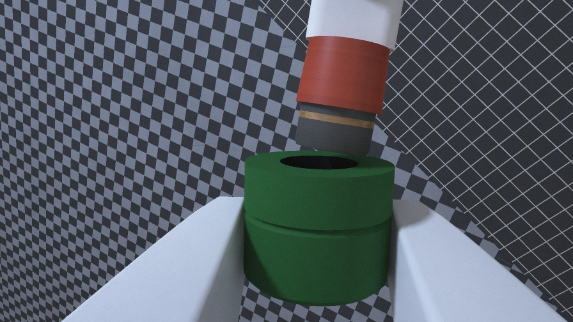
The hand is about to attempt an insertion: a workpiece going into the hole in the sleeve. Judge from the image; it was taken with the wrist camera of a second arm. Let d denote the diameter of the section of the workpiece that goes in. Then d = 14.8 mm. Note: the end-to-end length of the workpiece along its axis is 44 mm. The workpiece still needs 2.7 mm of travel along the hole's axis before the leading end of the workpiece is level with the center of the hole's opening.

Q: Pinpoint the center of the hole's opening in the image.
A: [319, 161]
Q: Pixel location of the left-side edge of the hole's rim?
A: [280, 160]
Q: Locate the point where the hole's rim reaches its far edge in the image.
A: [319, 155]
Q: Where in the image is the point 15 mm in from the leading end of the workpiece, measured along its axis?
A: [344, 73]
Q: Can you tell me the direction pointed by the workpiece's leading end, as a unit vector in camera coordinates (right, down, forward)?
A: [-0.16, 0.98, 0.11]
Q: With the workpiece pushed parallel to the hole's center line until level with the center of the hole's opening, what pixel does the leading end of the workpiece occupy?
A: [330, 162]
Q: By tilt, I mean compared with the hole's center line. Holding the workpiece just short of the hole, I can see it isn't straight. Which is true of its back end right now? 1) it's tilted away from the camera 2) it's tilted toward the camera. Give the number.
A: 1
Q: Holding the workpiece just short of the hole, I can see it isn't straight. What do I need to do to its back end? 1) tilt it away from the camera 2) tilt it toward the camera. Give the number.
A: 2
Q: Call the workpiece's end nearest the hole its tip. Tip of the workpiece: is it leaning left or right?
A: Left.
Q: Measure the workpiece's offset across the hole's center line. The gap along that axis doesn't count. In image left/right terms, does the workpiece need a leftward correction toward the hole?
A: Yes
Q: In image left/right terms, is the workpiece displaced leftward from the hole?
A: No
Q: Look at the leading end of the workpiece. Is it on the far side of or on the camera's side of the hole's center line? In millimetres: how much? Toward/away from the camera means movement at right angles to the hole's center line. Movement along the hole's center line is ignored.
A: 0.0 mm
